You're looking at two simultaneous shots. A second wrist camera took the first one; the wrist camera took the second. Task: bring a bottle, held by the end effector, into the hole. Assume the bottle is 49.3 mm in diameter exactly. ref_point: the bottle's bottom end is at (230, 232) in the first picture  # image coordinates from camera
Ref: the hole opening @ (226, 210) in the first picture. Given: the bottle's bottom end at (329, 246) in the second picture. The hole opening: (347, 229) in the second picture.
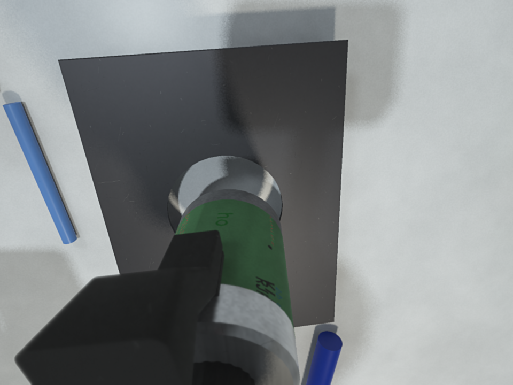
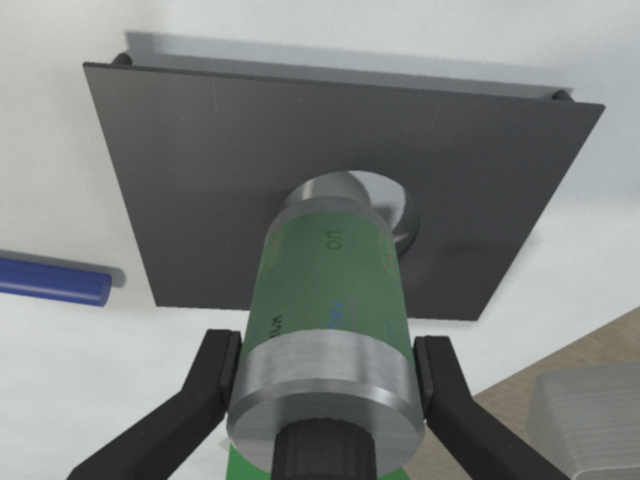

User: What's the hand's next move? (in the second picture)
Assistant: Tilt the bottle's tail end 7° away from the viewer, pivoting on its leading end. Shift the bottle 7.5 mm to the right. Then slide it straight in.
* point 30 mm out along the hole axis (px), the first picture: (228, 244)
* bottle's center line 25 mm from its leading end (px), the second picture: (328, 293)
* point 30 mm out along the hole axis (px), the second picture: (352, 288)
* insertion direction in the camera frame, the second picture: [-0.01, -0.71, 0.71]
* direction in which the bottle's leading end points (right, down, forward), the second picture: [0.03, -0.62, 0.79]
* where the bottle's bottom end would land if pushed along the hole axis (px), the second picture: (329, 231)
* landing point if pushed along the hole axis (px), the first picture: (230, 223)
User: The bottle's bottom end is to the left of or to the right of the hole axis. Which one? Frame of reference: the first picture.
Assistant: right
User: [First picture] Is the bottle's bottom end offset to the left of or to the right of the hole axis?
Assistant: right
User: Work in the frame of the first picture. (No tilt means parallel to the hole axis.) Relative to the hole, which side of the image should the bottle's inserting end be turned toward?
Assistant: Left
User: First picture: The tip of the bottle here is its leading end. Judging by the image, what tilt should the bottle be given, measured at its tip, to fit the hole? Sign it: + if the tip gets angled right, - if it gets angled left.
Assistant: -6°
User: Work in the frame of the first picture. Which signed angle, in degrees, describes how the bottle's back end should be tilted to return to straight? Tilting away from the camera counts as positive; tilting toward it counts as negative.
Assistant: -3°
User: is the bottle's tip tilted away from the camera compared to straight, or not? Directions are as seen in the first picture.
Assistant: no
